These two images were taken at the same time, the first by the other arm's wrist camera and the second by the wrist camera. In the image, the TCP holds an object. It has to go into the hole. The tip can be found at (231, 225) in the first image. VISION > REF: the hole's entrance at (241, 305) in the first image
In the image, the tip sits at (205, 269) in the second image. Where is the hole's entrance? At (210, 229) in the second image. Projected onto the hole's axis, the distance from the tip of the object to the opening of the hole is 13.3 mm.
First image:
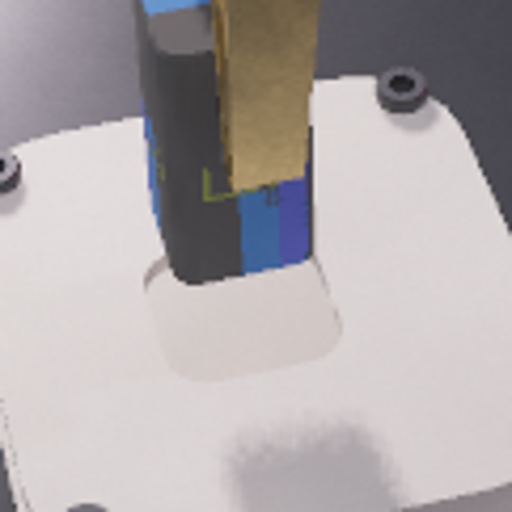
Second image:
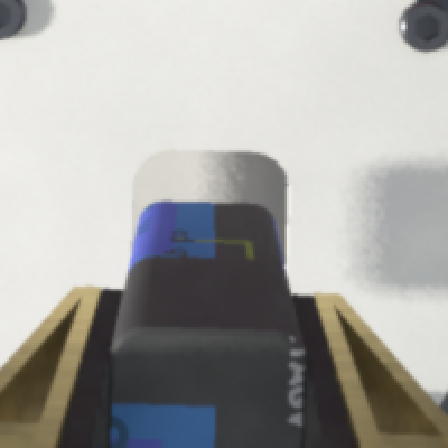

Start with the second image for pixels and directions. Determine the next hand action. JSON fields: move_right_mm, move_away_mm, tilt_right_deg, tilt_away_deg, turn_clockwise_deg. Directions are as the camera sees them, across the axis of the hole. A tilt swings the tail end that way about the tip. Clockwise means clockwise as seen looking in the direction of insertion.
{"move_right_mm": 0.7, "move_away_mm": -0.5, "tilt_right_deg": 0, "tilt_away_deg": 0, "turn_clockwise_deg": 0}
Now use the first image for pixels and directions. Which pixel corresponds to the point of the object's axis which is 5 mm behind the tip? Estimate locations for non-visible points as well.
(230, 195)
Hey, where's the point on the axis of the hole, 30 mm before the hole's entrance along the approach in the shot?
(232, 125)
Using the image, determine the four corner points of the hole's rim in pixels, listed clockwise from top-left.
(134, 259), (305, 224), (353, 352), (174, 391)
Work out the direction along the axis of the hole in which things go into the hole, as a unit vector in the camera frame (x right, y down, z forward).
[0.04, 0.76, 0.65]
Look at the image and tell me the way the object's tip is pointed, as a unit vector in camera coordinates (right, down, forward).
[0.04, 0.76, 0.65]
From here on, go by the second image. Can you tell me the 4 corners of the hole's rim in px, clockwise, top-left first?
(134, 148), (291, 152), (286, 310), (129, 305)
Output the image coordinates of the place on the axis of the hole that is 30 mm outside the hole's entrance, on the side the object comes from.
(212, 326)
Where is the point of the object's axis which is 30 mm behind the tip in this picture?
(206, 396)
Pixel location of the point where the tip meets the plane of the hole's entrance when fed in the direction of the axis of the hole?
(205, 232)
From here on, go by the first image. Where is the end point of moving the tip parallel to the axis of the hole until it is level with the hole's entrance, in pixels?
(236, 302)
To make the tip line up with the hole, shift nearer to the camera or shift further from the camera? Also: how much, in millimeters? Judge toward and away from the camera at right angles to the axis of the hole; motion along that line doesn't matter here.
nearer, 0.5 mm
